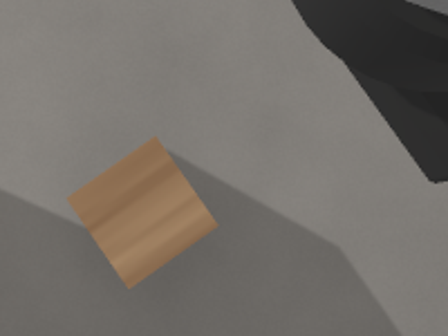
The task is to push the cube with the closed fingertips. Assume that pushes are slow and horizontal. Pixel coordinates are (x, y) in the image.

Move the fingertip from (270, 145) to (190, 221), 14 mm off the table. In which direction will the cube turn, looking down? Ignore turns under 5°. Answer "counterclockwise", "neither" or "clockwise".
clockwise
